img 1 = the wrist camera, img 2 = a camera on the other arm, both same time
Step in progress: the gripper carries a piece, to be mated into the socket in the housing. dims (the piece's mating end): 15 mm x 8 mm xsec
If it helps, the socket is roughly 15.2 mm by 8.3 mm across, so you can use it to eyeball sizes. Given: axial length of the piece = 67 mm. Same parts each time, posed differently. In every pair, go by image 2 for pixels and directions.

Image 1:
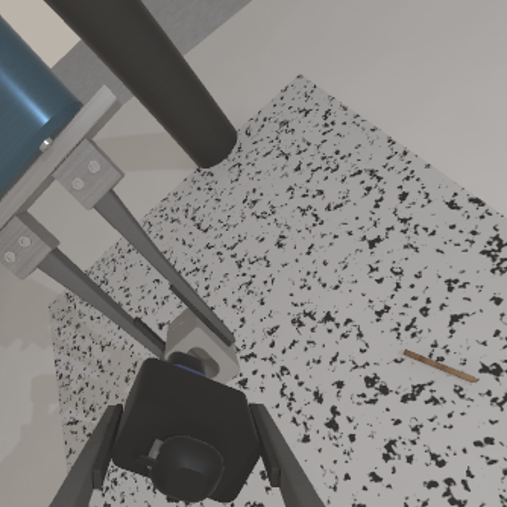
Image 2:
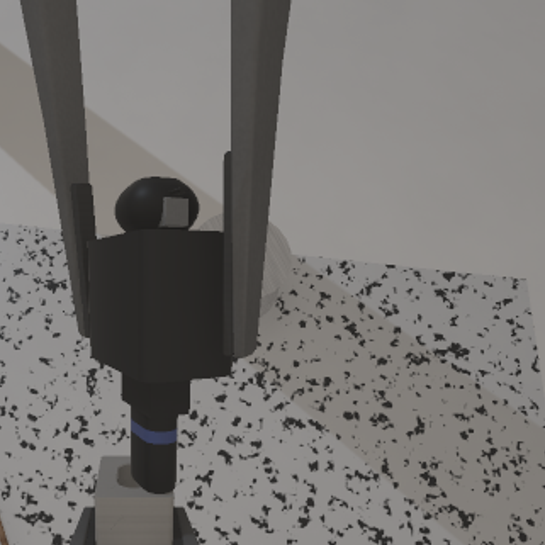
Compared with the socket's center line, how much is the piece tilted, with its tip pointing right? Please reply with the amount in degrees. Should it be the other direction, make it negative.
0
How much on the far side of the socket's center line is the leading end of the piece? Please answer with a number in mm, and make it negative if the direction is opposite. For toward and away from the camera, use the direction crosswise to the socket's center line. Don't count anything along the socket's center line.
-4.5
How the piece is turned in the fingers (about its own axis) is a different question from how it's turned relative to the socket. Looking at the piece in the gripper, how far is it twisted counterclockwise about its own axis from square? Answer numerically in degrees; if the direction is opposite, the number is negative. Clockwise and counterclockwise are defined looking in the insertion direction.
-24
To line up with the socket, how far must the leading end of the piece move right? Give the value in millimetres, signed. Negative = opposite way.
-4.7
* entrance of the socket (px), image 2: (134, 474)

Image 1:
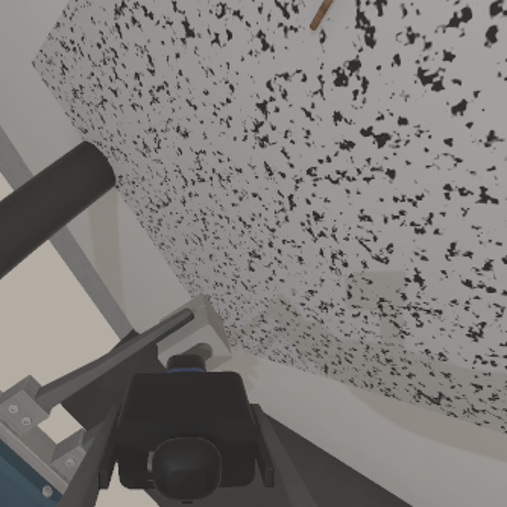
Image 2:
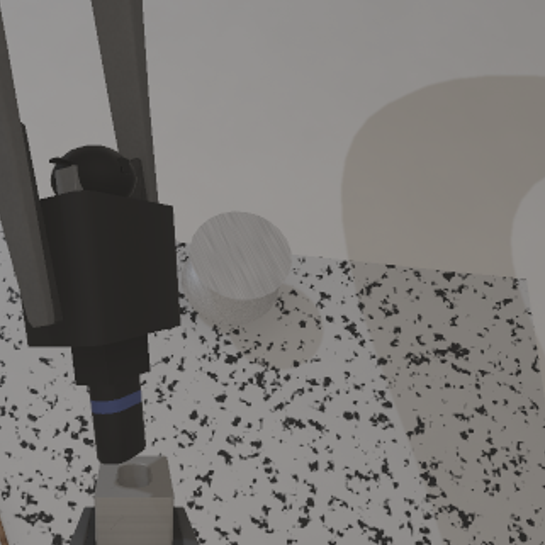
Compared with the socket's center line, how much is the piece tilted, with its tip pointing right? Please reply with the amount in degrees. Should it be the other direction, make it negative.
5
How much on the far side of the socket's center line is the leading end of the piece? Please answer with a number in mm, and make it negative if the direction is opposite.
-2.8
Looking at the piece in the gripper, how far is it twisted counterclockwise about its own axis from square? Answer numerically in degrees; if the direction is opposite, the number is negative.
1
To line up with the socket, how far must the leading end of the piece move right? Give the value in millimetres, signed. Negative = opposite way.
2.9
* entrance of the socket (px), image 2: (134, 474)

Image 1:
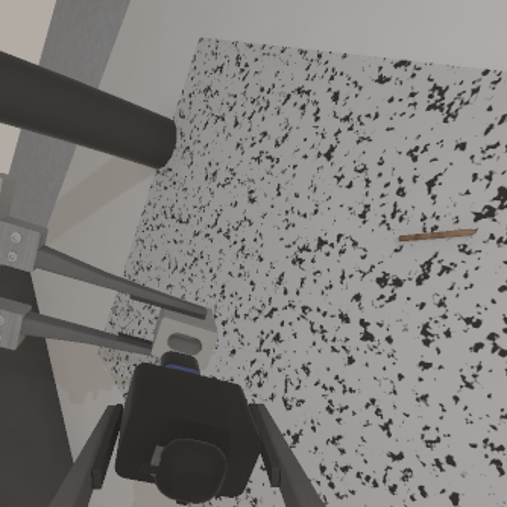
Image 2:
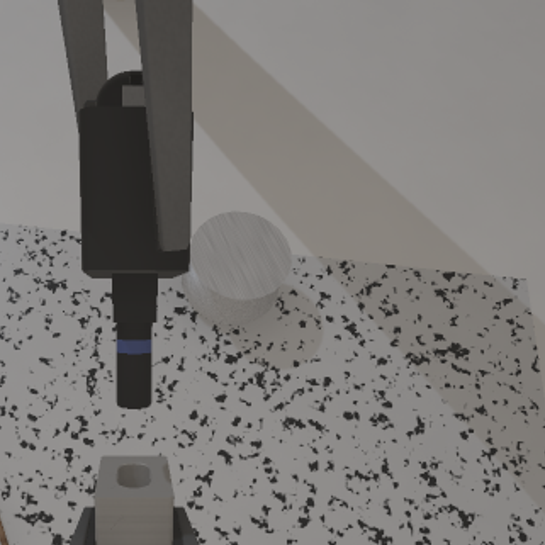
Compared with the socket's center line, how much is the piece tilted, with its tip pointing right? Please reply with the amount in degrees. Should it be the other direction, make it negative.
0
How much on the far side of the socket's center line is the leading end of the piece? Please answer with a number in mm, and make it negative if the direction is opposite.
-2.6
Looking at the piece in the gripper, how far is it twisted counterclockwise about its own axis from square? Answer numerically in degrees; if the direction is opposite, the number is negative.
-17
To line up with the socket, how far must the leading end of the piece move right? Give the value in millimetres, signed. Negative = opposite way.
0.1
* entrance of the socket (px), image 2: (134, 474)
